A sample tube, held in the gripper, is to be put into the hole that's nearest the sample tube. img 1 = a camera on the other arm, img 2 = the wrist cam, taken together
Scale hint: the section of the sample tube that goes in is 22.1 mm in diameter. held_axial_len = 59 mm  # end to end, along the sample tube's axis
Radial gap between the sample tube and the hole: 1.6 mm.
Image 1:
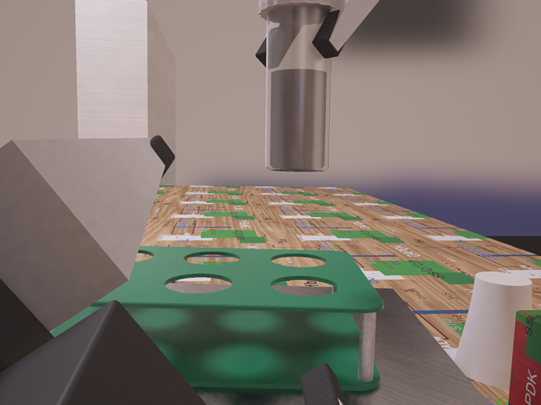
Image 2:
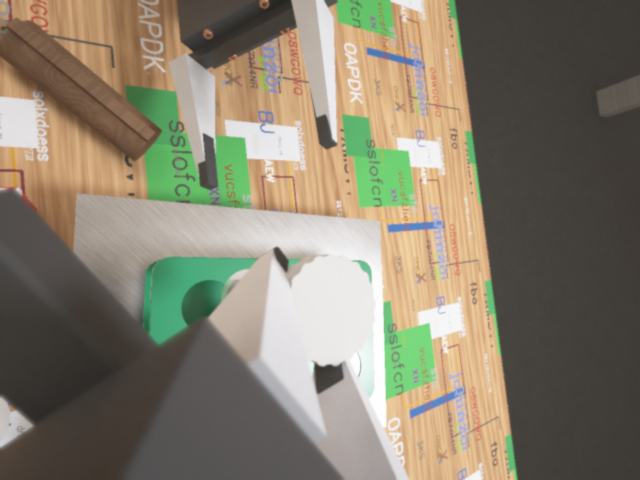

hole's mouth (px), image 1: x=304, y=285
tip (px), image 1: x=297, y=170
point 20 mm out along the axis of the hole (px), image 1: x=306, y=231
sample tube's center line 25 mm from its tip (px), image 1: x=298, y=96
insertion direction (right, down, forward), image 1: [-0.02, 0.99, 0.12]
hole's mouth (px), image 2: x=208, y=306
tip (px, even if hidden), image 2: x=248, y=297
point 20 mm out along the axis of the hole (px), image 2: x=220, y=309
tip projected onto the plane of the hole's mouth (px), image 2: x=218, y=294
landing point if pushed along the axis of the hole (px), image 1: x=293, y=289
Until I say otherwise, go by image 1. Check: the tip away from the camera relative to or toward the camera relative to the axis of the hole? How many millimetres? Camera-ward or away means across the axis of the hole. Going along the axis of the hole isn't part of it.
5.9 mm toward
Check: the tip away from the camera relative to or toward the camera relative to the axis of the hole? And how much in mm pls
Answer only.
5.9 mm toward
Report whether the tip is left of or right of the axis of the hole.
left
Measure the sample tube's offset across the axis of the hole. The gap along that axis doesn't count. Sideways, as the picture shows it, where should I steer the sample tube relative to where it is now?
Further right
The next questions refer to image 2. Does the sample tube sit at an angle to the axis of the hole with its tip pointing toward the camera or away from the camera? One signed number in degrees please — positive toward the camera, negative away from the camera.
1
